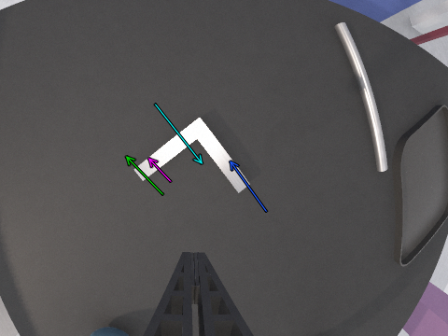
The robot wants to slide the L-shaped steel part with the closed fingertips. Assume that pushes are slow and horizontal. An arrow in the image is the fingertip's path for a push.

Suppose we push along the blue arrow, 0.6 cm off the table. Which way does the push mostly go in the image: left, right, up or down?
up

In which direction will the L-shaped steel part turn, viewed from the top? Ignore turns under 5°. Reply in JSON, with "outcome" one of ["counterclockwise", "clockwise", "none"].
{"outcome": "counterclockwise"}
